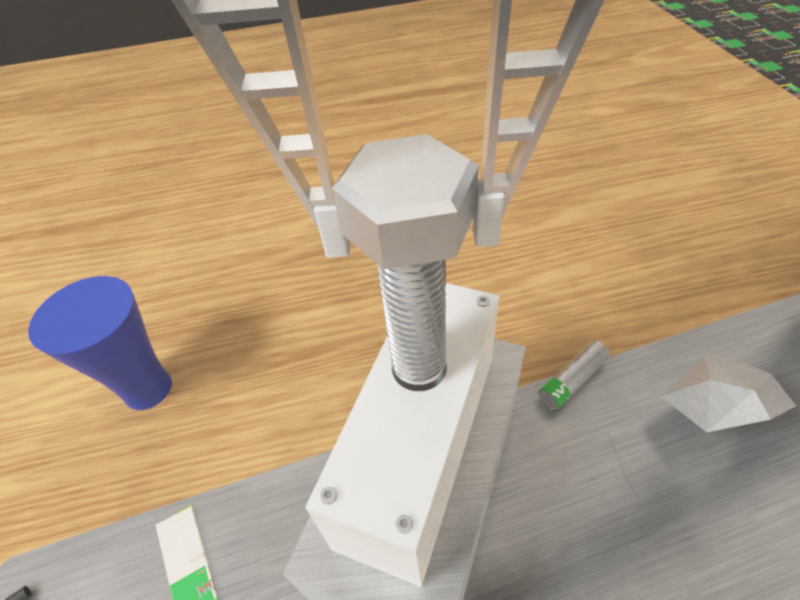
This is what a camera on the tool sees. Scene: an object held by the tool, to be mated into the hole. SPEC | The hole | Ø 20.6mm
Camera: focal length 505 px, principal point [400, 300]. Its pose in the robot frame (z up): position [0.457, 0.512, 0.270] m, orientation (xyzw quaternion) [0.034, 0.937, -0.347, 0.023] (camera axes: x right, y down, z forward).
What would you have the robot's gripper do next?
It's lined up and straight, so slide it straight in.
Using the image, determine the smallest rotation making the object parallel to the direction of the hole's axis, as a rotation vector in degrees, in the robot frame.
[0, 0, 0]
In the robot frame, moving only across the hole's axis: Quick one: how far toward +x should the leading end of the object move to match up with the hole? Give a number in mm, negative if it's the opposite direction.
0
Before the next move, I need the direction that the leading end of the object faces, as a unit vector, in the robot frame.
[0.00, -0.01, -1.00]
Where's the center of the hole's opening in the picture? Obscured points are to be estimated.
[419, 367]
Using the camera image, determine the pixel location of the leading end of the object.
[418, 362]
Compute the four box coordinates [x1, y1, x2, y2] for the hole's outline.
[391, 344, 447, 391]
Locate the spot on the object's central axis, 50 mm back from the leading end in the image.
[412, 267]
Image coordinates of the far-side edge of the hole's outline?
[417, 344]
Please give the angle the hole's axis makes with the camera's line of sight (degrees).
33 degrees
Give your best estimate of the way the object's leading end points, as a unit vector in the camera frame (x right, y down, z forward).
[0.07, 0.64, 0.76]
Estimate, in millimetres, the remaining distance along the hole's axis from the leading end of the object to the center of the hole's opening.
3 mm
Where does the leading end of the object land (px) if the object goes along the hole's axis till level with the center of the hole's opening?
[419, 367]
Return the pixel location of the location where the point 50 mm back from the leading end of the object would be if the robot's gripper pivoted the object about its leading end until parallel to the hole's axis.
[412, 266]
